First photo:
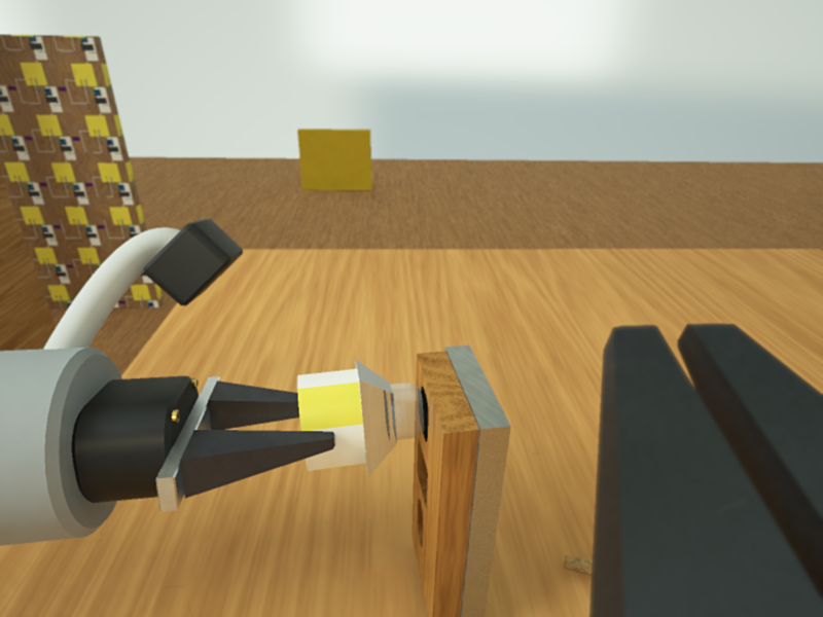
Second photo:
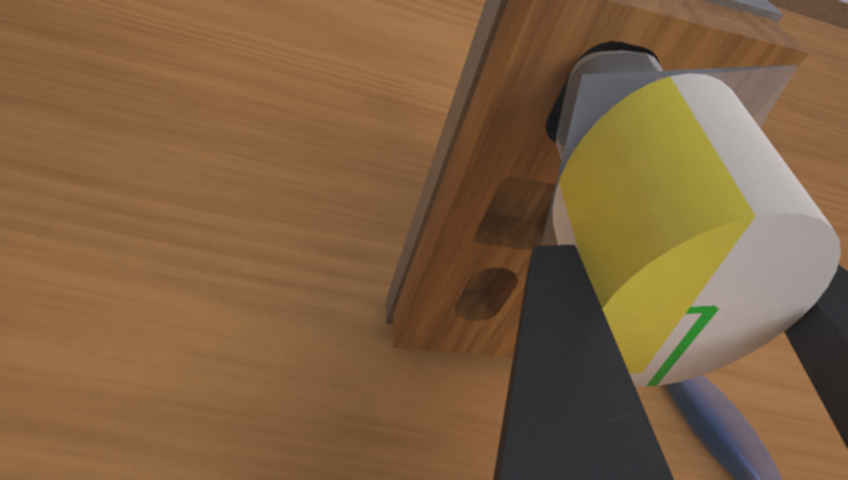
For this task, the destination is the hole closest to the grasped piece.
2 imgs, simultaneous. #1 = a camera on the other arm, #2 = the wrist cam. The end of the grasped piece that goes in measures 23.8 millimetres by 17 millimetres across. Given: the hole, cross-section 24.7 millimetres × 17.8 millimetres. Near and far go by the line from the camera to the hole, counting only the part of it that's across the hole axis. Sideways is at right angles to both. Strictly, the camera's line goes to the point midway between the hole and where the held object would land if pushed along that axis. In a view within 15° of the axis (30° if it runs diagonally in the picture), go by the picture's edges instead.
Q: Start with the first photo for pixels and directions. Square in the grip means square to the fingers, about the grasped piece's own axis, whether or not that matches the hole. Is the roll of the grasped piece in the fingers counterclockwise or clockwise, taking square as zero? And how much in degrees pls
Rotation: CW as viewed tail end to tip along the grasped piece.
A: counterclockwise, 3 degrees

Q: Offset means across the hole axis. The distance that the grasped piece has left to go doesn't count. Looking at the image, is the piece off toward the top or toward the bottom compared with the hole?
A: It's off toward the top of the image.

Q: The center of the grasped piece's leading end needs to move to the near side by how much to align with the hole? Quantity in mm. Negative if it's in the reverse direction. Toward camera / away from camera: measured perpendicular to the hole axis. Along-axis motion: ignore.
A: +0.1

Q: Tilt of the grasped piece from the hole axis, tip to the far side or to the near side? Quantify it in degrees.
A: near side, 1 degree

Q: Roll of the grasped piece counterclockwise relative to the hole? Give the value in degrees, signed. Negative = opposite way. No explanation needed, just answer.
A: +16
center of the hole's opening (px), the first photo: [424, 414]
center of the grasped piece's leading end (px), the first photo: [420, 408]
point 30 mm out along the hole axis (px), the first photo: [357, 420]
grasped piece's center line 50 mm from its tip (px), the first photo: [308, 422]
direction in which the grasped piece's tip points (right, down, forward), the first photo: [0.98, -0.10, 0.14]
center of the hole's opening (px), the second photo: [599, 100]
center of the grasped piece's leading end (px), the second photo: [599, 95]
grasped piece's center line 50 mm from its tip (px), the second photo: [691, 309]
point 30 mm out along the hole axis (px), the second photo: [649, 202]
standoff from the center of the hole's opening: 1.4 mm
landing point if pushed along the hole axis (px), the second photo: [597, 91]
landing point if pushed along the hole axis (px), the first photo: [423, 408]

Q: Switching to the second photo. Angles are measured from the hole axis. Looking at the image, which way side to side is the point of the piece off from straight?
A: Right

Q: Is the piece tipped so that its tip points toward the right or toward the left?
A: Its tip points toward the right.
